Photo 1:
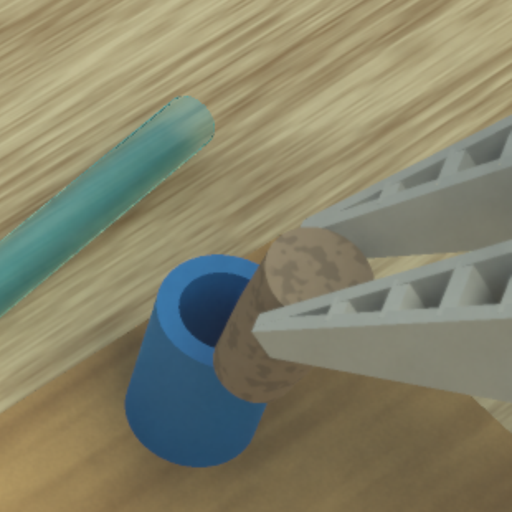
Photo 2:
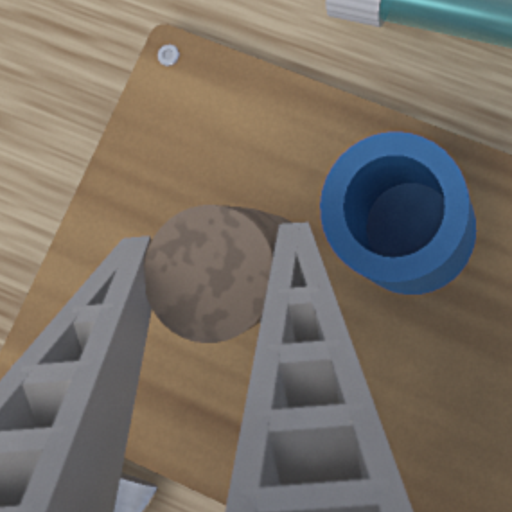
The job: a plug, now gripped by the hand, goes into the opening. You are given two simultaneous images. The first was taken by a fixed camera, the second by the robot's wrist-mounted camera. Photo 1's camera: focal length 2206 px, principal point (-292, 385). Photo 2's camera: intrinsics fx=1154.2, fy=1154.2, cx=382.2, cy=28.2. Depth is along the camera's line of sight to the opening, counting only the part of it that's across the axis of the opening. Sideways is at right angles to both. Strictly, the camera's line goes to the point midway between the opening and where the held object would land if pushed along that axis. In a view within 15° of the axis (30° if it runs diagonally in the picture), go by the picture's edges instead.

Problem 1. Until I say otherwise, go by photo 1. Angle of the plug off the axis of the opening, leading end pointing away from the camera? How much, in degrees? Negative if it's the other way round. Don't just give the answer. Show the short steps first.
Leading end at (253, 365)
20 mm back along its center line: (301, 301)
If it were straight, that would be at (284, 288)
The difference has a component of 5.9 px towards the camera
At about 5.57 px/mm, that's 5.9 / 5.57 = 1.1 mm
Its top leans asin(1.1 / 20) = 3° that way, so its leading end points away from the camera
So: 3
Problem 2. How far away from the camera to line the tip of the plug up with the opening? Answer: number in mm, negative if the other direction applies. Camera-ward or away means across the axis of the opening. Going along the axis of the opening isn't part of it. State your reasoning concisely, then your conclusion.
Leading end at (253, 365), opening at (226, 311)
Gap along the axis ≈ 12.6 mm
Pushed straight in, it lands at (235, 410)
Its miss has a component of 90.5 px towards the camera
Scale that way ≈ 5.17 px/mm
Offset = 90.5 / 5.17 = 17.5 mm
So: 17.5
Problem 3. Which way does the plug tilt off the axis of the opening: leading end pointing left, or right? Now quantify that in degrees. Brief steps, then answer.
Leading end at (253, 365)
20 mm back along its center line: (301, 301)
If it were straight, that would be at (284, 288)
The difference has a component of 20.3 px right
At about 7.23 px/mm, that's 20.3 / 7.23 = 2.8 mm
Its top leans asin(2.8 / 20) = 8° that way, so its leading end points left
So: left, 8°
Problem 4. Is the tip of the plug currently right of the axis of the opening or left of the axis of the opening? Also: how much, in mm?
right, 6.7 mm
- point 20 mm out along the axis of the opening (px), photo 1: (254, 235)
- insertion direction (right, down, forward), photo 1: [-0.01, 0.55, 0.84]
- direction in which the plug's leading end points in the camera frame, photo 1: [-0.12, 0.45, 0.89]
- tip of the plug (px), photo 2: (266, 259)
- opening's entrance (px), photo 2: (393, 205)
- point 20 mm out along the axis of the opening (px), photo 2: (378, 185)
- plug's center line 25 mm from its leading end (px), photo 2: (214, 272)
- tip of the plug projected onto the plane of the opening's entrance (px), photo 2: (284, 267)
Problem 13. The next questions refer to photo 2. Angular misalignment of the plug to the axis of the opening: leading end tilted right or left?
right
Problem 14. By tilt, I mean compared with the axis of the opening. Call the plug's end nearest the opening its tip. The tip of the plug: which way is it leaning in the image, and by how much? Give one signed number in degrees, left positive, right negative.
-2°
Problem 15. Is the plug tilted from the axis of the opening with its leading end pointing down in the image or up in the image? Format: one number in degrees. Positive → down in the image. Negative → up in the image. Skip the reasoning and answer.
-8
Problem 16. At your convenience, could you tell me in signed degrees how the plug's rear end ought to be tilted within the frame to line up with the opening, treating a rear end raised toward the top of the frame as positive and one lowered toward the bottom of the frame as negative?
+8°
